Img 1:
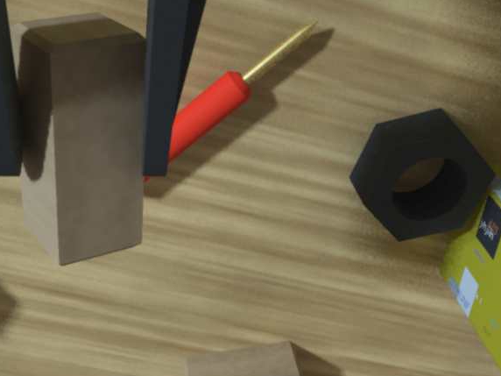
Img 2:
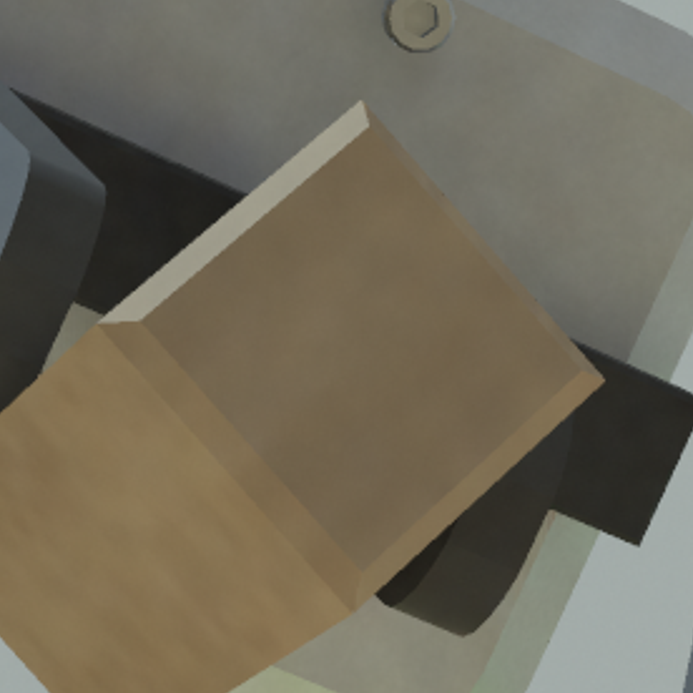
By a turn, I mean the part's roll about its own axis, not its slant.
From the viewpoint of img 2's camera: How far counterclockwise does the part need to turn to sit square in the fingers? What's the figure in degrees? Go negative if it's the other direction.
27.2
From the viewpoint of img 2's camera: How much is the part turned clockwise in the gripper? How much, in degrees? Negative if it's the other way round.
27.2
